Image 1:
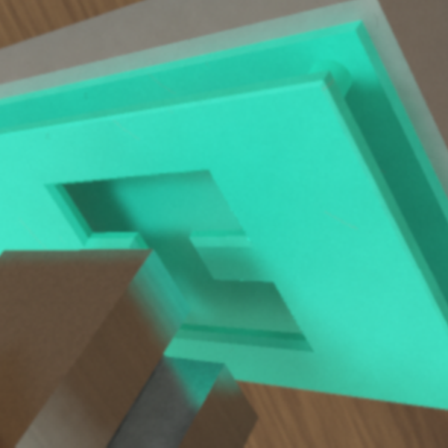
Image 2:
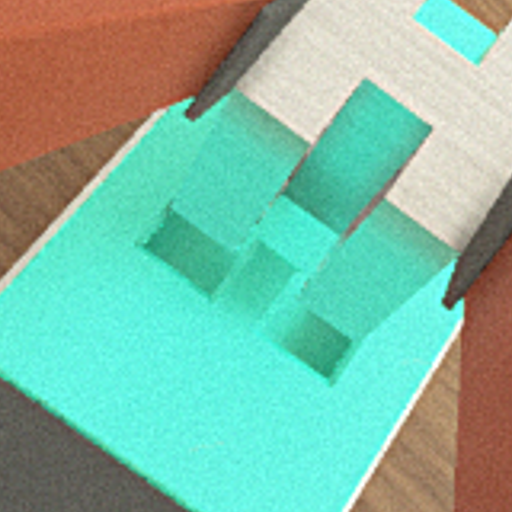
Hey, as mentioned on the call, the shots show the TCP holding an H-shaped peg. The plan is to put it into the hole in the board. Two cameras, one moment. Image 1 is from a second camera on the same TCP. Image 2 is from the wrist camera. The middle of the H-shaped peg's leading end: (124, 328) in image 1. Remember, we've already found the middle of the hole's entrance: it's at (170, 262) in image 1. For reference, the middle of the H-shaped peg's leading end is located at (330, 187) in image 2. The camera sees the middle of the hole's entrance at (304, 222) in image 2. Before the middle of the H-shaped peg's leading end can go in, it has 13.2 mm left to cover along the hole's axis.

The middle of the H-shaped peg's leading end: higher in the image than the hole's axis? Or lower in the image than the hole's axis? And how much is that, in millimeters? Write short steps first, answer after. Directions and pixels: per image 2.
Leading end at (330, 187), hole at (304, 222)
Gap along the axis ≈ 13.2 mm
Pushed straight in, it lands at (306, 218)
Its miss has a component of 4.0 px up in the image
Scale that way ≈ 6.85 px/mm
Offset = 4.0 / 6.85 = 0.6 mm
Answer: 0.6 mm higher
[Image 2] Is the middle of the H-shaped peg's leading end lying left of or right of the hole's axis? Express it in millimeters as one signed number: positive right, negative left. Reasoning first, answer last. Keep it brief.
Leading end at (330, 187), hole at (304, 222)
Gap along the axis ≈ 13.2 mm
Pushed straight in, it lands at (306, 218)
Its miss has a component of 0.6 px right
Scale that way ≈ 7.03 px/mm
Offset = 0.6 / 7.03 = 0.1 mm
Answer: 0.1
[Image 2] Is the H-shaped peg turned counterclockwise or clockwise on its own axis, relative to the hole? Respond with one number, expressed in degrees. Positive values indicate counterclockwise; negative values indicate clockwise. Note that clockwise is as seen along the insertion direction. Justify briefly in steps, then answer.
Across its leading end, its midline runs from (241, 122) to (419, 252)
Matched to the hole, that would run from (241, 122) to (419, 252)
So it's rolled about 0°
Answer: 0
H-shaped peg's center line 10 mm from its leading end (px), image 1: (86, 384)
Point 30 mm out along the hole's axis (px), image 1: (60, 424)
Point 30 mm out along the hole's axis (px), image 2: (365, 147)
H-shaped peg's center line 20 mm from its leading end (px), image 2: (373, 133)
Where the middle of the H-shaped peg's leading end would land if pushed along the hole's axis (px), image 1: (168, 263)
